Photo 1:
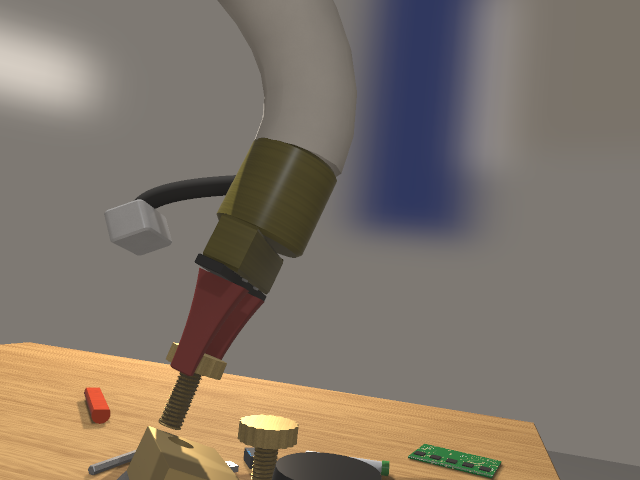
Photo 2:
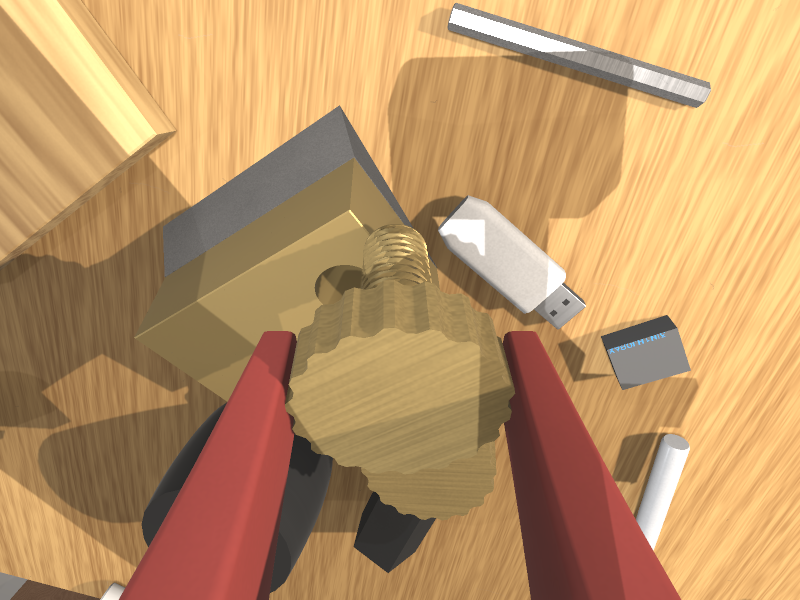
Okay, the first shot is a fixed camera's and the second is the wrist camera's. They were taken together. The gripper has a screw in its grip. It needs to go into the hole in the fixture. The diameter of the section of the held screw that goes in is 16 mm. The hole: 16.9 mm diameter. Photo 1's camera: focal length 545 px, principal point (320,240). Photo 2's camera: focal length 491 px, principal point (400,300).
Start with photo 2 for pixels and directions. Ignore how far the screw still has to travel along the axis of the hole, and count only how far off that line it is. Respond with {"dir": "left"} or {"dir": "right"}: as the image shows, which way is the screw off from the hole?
{"dir": "right"}

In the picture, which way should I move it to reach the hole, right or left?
left

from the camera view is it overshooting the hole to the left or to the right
to the right

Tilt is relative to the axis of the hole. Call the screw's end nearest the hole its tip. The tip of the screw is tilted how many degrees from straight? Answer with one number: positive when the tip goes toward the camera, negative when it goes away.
-2°

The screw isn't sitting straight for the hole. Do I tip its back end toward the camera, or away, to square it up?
Away

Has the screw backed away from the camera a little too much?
No

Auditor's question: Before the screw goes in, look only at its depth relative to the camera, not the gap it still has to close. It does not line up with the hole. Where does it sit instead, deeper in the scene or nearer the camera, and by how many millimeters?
Nearer the camera, 16 mm
